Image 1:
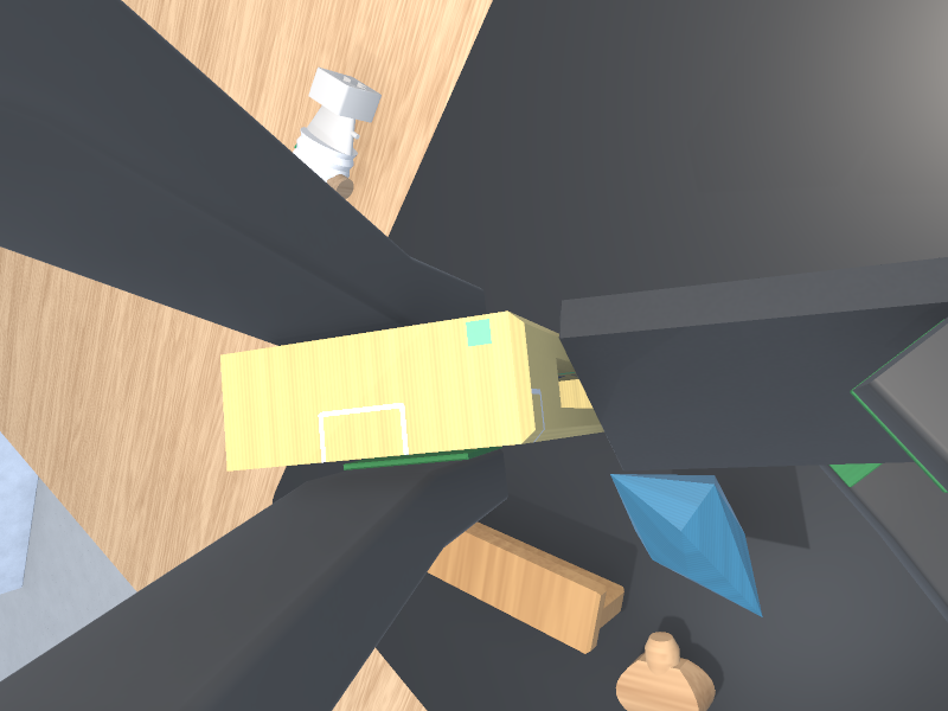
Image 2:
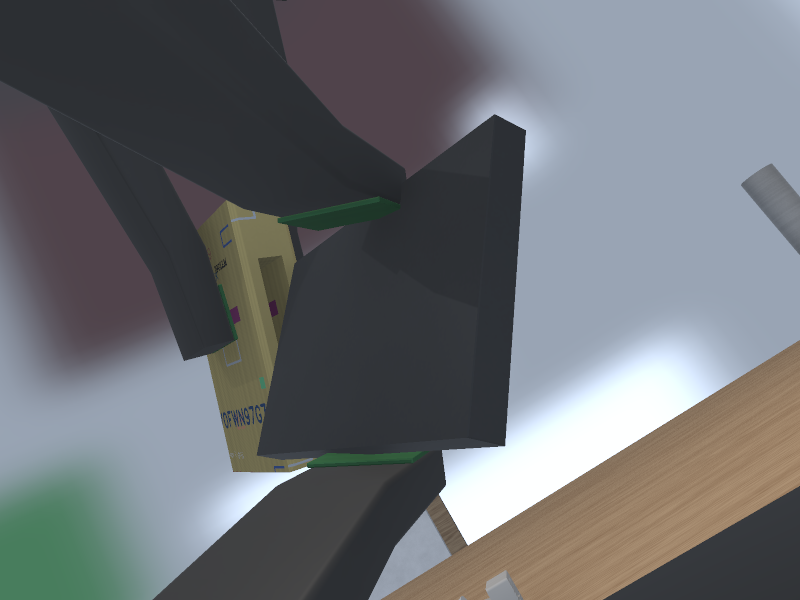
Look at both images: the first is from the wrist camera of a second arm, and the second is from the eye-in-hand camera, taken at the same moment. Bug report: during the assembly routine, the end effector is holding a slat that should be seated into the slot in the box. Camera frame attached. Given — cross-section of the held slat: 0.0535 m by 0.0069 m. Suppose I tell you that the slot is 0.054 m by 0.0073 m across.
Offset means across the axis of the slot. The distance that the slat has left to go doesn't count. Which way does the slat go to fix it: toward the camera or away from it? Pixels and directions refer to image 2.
Away from the camera, 1.9 mm.

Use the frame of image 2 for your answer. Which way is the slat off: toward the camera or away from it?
Toward the camera, 1.9 mm.

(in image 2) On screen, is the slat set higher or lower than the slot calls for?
lower

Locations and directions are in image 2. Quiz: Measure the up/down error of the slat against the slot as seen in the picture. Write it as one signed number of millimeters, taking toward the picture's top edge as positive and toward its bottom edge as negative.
-1.2 mm

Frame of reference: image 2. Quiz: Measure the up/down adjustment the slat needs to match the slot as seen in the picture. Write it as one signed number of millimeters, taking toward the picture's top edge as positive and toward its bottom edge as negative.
+1.2 mm

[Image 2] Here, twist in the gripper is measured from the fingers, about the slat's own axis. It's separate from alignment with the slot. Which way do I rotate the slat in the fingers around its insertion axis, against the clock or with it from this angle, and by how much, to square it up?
Against the clock, 21°

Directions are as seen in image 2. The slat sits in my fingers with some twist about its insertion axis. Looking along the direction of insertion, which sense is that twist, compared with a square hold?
Clockwise

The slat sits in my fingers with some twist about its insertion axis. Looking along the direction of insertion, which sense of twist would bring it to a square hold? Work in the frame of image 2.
Counterclockwise

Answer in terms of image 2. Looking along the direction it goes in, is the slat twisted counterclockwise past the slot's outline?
No.

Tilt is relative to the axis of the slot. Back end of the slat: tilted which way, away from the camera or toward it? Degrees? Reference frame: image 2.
Toward the camera, 2°

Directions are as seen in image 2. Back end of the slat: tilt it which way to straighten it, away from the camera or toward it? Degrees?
Away from the camera, 2°

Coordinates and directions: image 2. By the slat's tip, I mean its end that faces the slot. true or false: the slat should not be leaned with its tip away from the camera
true

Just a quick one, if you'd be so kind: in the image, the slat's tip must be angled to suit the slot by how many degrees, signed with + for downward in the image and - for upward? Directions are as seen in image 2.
-2°

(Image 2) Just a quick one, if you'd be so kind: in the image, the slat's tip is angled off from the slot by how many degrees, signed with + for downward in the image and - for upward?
+2°
